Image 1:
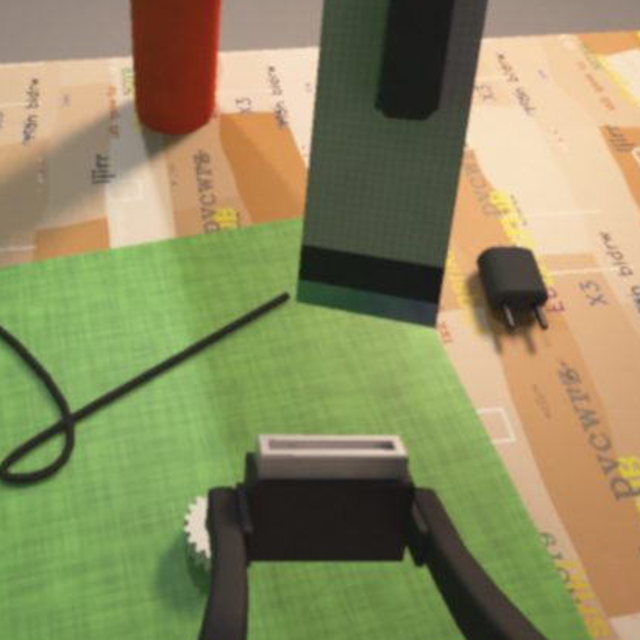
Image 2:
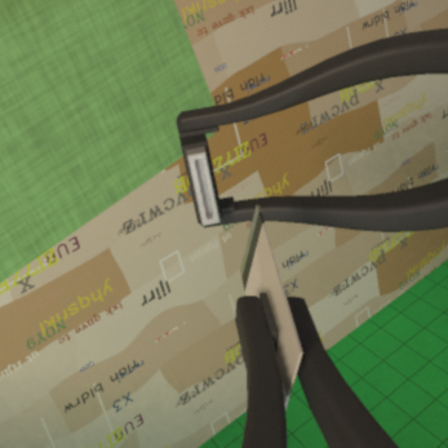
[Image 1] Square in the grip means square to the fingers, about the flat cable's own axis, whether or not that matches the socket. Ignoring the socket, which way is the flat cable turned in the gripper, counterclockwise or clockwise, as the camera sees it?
It's turned clockwise in the gripper.
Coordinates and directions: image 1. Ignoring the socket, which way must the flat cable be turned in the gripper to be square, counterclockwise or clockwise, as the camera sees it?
It must be turned counterclockwise in the gripper.
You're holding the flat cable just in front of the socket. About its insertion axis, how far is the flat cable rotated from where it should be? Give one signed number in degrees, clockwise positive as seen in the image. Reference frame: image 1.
+22.5°
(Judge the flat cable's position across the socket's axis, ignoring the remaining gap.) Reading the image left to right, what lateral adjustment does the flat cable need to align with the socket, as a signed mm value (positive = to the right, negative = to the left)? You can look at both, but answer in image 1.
-2.6 mm
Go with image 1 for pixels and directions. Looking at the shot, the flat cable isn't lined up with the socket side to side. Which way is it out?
Right
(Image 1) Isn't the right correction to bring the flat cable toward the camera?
No
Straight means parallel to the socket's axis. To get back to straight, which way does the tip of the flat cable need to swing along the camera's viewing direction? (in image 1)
Away from the camera
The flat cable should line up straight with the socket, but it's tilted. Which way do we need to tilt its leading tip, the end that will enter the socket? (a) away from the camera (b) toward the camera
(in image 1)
a
